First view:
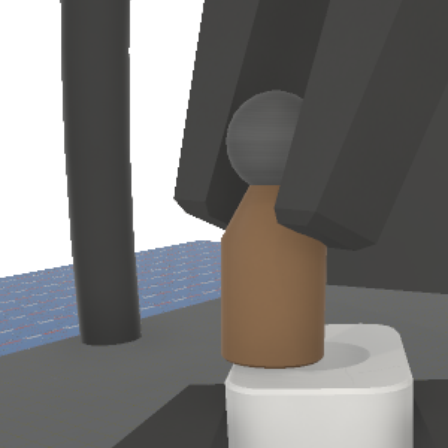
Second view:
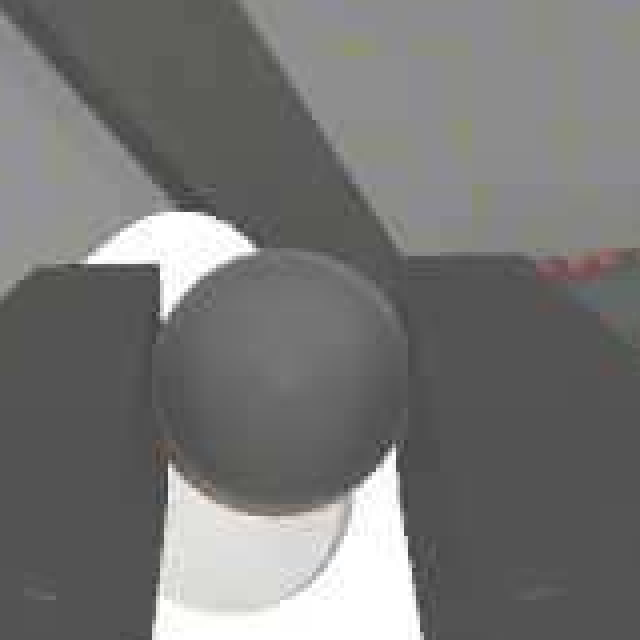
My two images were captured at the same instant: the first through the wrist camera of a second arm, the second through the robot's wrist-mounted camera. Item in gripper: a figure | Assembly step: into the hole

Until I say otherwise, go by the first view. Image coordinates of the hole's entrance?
(312,355)
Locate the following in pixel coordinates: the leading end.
(272,357)
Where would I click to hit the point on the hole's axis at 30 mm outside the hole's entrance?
(307,173)
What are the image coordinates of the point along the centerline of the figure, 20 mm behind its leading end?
(273,235)
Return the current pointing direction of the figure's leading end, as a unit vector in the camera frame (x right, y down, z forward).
[0.01, 0.97, 0.23]
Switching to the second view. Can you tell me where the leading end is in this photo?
(266,396)
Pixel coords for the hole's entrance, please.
(224,485)
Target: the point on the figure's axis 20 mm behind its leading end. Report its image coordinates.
(274,387)
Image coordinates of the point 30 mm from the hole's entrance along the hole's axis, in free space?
(236,461)
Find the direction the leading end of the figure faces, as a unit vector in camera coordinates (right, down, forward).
[0.11, 0.10, 0.99]
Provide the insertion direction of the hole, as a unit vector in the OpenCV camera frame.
[0.10, 0.16, 0.98]
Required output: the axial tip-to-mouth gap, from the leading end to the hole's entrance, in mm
0.6
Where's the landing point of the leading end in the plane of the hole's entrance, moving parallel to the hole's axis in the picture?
(266,397)
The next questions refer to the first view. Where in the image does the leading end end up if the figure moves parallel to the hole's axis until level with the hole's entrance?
(272,360)
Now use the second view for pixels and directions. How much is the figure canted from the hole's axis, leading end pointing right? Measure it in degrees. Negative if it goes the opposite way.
1
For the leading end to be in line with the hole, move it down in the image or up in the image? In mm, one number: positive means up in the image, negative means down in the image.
-6.5
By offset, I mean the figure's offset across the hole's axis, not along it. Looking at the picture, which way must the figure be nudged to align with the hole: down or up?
Down
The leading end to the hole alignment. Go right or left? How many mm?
3.2 mm left
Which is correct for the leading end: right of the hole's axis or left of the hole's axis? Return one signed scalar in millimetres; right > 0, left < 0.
3.2
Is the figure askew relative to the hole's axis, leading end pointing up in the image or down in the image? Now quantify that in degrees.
3° up
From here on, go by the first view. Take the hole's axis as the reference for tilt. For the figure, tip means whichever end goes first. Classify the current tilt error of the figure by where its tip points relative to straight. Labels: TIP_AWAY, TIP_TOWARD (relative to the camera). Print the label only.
TIP_TOWARD
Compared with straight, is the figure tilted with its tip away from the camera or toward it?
It's tilted with its tip toward the camera.
